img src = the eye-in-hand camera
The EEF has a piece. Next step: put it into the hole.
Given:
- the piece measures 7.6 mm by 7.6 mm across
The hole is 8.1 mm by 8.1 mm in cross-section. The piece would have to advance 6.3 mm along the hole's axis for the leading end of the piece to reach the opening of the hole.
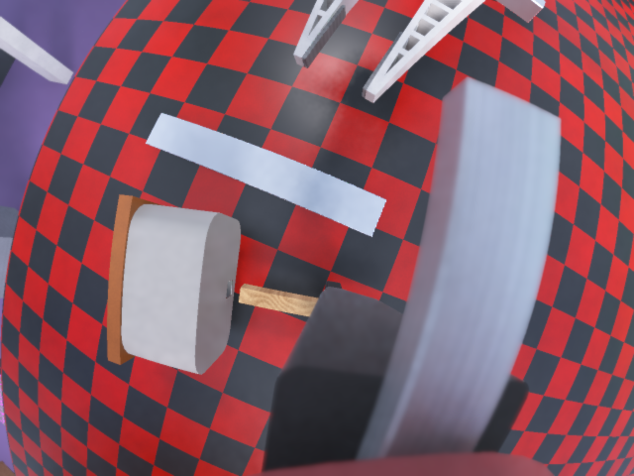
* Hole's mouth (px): (229, 288)
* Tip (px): (241, 292)
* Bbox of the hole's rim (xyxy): [226, 280, 232, 298]
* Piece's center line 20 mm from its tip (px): (281, 301)
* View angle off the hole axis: 75°
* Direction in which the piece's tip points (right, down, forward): [-0.98, -0.18, -0.01]
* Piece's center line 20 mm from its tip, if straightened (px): (282, 299)
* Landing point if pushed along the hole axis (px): (229, 290)
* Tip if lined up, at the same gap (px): (241, 291)

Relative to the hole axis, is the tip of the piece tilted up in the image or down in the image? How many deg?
Up, 3°

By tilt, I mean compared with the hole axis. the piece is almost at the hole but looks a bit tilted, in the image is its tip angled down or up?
its tip is angled up.

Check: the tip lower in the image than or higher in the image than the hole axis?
Lower

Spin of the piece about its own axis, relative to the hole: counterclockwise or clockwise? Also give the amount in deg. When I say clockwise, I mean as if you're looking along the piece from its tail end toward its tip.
Hard to tell from this view: somewhere between 14° clockwise and 16° counterclockwise. I'd look again from closer, or from another side.
